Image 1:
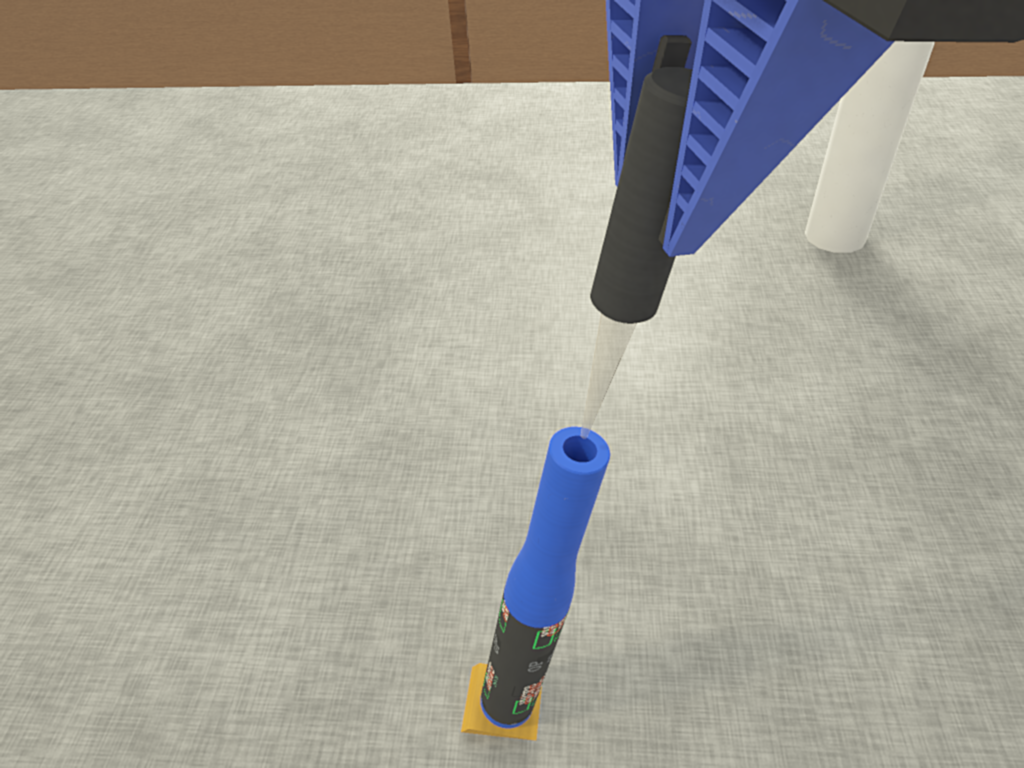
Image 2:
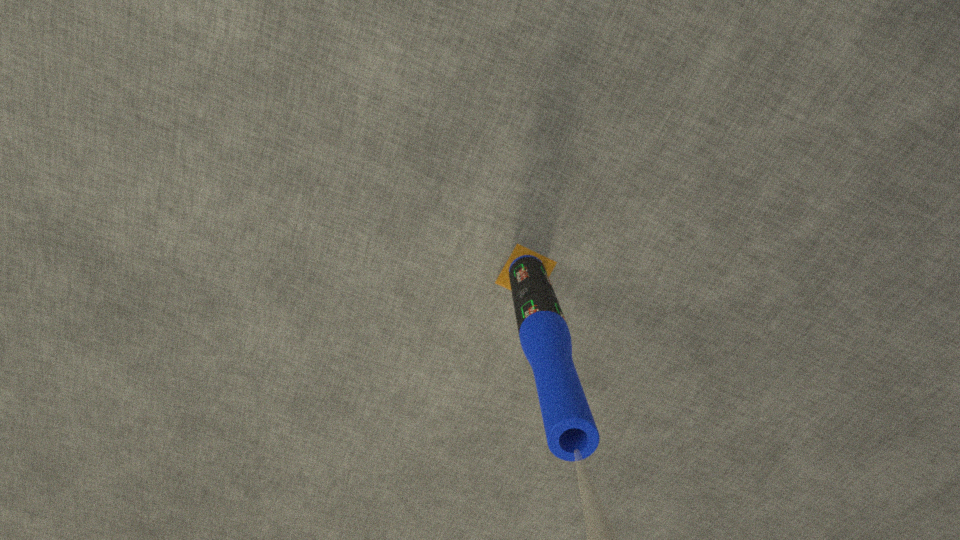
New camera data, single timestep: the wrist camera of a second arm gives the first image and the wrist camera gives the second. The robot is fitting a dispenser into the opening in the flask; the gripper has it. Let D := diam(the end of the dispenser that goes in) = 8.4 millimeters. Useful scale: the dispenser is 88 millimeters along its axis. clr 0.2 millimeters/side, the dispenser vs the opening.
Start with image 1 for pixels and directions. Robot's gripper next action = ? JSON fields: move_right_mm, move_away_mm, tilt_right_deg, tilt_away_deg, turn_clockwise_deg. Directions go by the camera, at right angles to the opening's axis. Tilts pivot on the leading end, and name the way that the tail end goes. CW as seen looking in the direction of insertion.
{"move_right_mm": 0.0, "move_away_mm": 0.0, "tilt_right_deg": 0, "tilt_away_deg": 0, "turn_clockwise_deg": 0}
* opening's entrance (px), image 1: [580, 448]
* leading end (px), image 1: [583, 435]
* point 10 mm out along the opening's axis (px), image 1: [587, 422]
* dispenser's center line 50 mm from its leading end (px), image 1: [632, 271]
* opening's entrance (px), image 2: [573, 440]
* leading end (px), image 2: [576, 451]
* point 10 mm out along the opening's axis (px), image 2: [579, 463]
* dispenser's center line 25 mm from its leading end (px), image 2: [596, 519]
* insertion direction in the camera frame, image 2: [0.01, -0.32, 0.95]
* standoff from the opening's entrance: 5.0 mm
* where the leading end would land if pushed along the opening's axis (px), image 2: [573, 440]
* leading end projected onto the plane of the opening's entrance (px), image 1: [580, 448]
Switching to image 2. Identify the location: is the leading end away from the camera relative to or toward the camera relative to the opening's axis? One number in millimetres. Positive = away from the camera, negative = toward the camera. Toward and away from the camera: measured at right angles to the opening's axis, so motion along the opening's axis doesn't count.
0.0
